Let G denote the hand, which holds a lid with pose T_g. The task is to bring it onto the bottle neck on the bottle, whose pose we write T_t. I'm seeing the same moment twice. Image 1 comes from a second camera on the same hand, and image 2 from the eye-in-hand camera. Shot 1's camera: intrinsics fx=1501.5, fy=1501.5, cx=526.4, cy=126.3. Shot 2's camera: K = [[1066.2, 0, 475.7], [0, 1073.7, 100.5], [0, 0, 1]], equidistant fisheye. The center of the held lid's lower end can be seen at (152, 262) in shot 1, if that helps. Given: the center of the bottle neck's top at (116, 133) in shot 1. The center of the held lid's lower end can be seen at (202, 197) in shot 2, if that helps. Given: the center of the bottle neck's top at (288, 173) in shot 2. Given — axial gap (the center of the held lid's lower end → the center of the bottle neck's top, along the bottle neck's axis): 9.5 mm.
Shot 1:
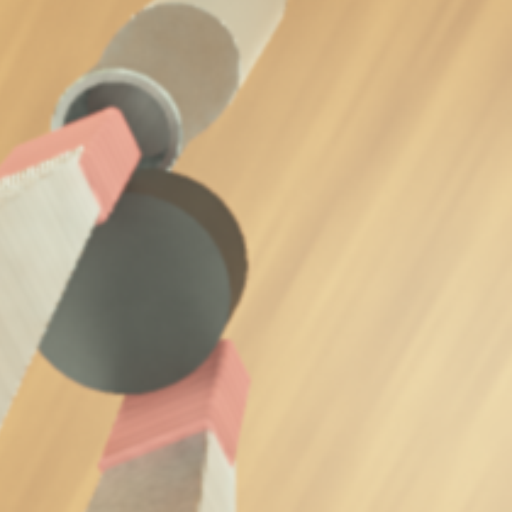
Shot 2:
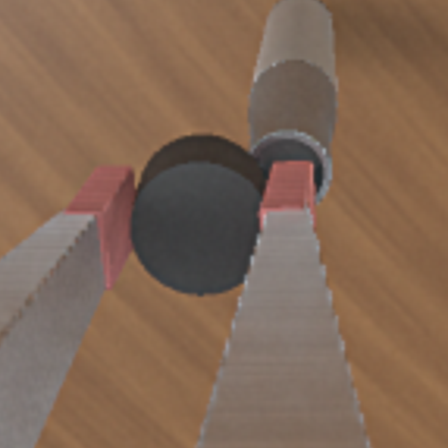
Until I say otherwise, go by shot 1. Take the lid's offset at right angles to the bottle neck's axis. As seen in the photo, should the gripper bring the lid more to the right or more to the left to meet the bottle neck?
It should bring it more to the left.

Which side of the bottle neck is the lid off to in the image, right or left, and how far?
Right, 5.0 mm

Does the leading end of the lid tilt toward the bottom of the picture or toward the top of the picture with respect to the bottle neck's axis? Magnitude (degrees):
4 degrees down

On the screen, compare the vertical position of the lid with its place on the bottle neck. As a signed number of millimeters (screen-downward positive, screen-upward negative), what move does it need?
-12.6 mm
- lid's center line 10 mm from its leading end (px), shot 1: (133, 284)
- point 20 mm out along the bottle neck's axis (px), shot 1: (78, 175)
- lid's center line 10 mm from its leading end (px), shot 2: (201, 220)
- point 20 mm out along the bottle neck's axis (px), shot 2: (285, 217)
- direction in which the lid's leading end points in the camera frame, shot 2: [-0.22, -0.27, 0.94]
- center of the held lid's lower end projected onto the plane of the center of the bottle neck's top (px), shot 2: (208, 177)
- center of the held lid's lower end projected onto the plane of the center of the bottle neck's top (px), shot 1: (166, 237)

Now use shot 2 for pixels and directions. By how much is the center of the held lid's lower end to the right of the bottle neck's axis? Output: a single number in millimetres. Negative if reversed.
-13.1

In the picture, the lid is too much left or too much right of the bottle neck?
Too much left

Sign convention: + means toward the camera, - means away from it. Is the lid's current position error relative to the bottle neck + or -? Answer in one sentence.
The error is -.
